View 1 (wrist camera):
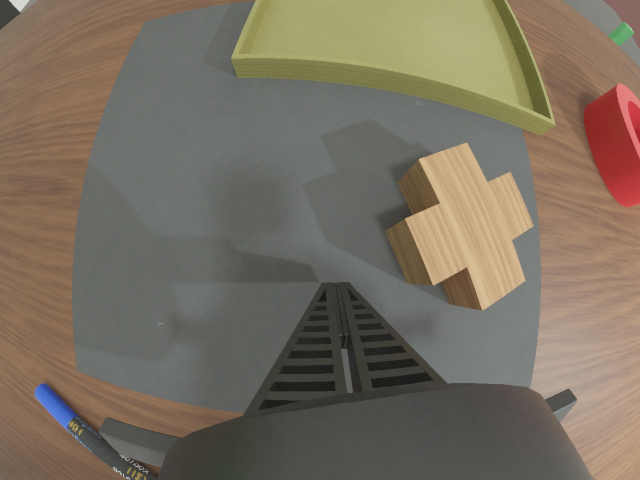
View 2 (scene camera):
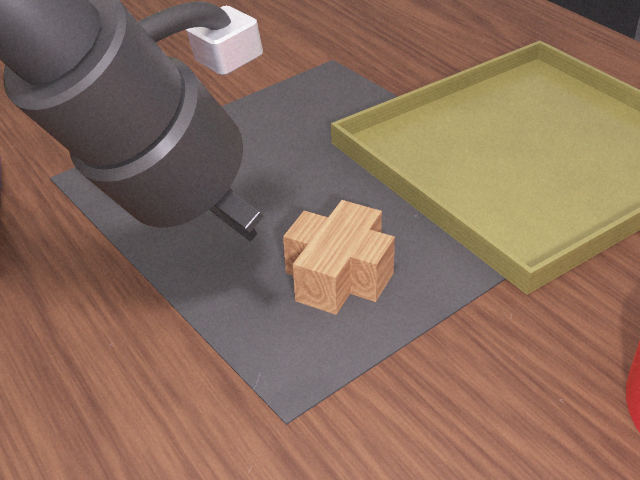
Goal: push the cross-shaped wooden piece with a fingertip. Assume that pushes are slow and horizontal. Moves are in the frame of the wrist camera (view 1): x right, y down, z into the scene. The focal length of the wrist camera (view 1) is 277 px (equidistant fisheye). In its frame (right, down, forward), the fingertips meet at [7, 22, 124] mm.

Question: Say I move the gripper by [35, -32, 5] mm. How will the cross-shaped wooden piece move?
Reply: It slides, and turns clockwise by about 10° (seen from above).
